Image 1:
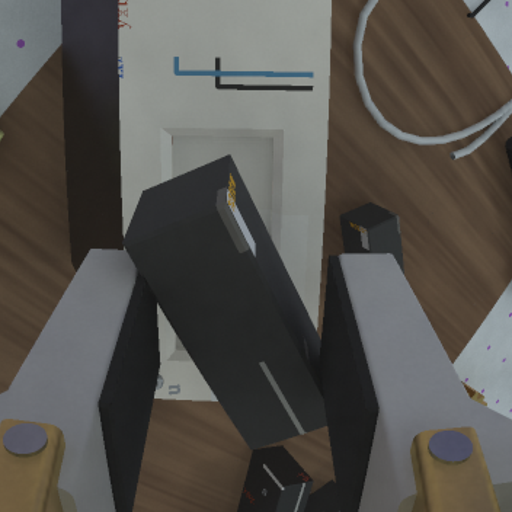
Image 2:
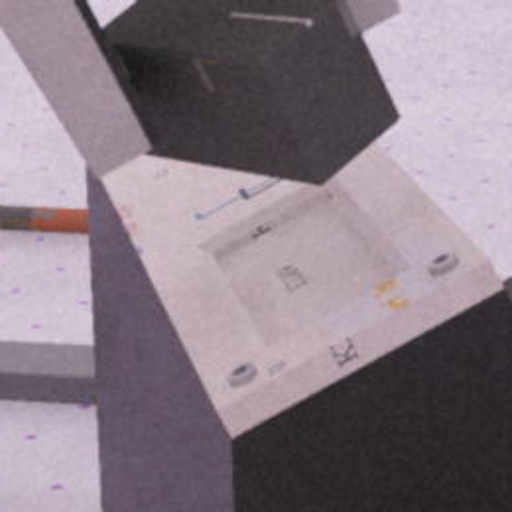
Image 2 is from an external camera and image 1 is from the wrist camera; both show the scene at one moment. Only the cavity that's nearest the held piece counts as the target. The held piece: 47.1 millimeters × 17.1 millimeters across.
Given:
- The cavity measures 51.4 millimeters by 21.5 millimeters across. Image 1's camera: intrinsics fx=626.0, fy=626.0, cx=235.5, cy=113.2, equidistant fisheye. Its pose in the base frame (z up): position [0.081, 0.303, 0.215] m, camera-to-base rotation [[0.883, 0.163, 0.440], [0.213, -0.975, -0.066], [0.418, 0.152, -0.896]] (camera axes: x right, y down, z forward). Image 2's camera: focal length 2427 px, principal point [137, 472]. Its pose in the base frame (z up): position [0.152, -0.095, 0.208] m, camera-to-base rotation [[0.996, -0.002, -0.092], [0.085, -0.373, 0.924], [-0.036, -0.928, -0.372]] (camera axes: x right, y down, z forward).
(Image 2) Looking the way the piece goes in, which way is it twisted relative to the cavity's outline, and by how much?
Counterclockwise, 25.1°

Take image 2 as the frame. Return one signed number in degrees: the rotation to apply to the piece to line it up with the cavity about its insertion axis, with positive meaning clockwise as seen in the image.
25.1

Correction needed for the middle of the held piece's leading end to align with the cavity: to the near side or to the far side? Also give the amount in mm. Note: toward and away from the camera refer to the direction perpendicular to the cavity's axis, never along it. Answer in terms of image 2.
near side, 2.8 mm

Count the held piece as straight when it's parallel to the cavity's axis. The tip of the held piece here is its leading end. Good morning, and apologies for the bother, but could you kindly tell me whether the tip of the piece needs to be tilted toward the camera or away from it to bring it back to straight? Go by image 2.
Toward

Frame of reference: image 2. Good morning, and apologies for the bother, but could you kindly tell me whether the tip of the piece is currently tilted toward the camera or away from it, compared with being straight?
Away

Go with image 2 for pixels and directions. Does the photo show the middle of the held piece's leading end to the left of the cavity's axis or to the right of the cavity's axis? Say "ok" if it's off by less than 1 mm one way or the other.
right

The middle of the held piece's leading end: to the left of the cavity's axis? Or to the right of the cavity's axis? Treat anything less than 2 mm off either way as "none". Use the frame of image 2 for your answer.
right

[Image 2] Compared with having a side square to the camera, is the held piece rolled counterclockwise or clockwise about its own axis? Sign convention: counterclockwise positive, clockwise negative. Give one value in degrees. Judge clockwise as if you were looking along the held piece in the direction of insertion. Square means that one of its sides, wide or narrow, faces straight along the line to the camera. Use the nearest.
+28.5

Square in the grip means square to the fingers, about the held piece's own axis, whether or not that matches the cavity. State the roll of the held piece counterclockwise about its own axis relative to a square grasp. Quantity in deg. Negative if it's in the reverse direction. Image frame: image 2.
+25.2

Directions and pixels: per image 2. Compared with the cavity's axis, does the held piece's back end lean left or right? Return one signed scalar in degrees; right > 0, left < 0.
+0.7
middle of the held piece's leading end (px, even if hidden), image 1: [241, 277]
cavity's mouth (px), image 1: [221, 254]
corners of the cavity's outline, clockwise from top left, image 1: [170, 137], [274, 138], [267, 356], [174, 353]
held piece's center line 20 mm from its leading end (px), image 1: [240, 340]
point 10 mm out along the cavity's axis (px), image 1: [219, 272]
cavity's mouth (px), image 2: [295, 256]
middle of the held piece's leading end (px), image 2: [266, 139]
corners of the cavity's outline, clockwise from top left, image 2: [206, 244], [321, 180], [396, 270], [265, 343]
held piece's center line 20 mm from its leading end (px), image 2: [209, 28]
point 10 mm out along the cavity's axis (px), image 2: [266, 202]
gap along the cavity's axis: 17.8 mm
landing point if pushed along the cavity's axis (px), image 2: [317, 237]
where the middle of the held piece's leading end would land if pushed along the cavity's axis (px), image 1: [242, 243]
